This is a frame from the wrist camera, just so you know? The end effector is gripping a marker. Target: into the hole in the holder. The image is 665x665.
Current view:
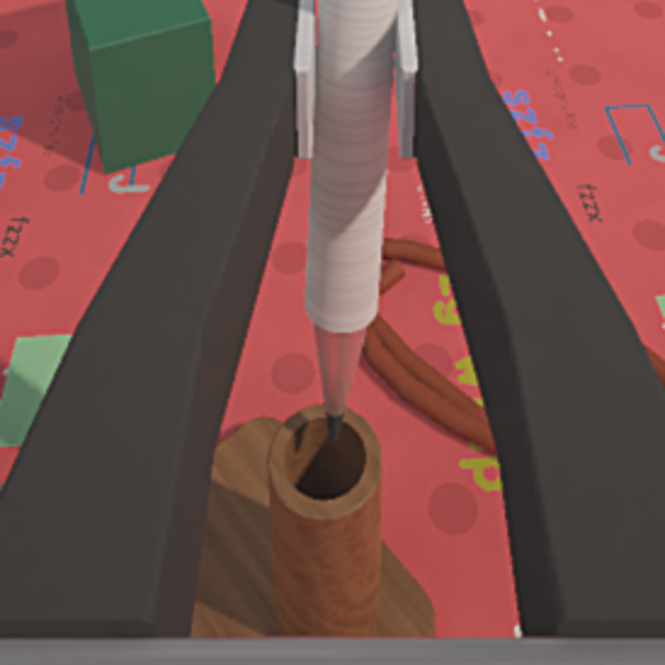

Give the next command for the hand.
Tilt the marker's back end 3° left and 8° to the near side, pivoting on its leading end. Shift the marker 1.6 mm left and 2.2 mm to the near side. Then push it straight in.
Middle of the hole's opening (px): (325, 457)
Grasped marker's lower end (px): (333, 440)
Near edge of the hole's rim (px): (325, 500)
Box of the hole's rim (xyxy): [283, 417, 366, 500]
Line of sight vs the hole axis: 32°
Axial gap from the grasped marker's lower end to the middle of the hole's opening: 1.4 mm
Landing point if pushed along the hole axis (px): (333, 445)
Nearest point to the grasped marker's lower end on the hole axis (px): (324, 452)
